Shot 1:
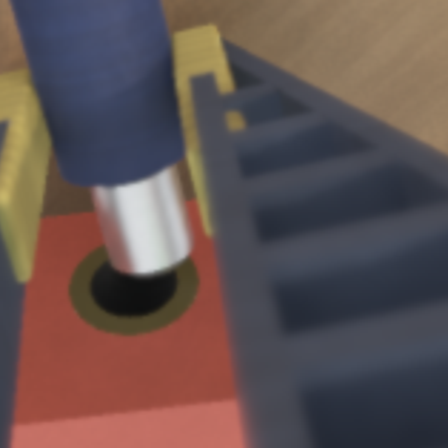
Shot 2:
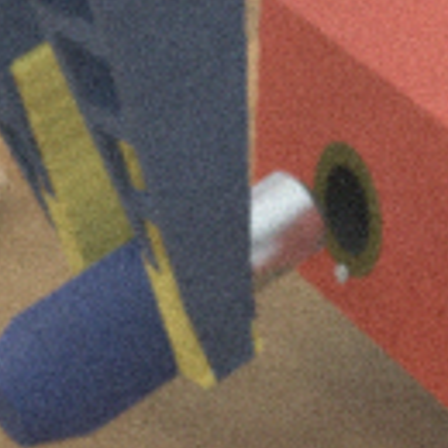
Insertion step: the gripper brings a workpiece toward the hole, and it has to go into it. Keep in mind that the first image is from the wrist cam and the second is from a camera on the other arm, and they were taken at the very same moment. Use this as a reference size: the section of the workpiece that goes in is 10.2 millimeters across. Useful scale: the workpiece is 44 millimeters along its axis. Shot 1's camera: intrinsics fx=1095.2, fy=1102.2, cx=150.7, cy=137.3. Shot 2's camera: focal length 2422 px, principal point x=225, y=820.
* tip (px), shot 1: x=155, y=260
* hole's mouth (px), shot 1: x=133, y=283
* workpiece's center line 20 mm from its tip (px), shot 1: x=113, y=105
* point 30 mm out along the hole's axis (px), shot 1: x=105, y=85
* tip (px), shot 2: x=308, y=204
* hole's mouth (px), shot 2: x=347, y=210
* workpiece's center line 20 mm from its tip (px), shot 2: x=172, y=295
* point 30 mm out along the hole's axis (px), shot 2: x=114, y=262
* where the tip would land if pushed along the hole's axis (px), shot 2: x=335, y=198
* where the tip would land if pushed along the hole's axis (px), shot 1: x=157, y=281
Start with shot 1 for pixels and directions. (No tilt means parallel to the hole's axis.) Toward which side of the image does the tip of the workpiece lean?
Right
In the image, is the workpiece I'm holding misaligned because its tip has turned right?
Yes
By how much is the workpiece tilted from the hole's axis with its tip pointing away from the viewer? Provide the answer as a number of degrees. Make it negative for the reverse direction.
-18
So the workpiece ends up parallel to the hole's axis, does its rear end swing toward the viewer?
yes
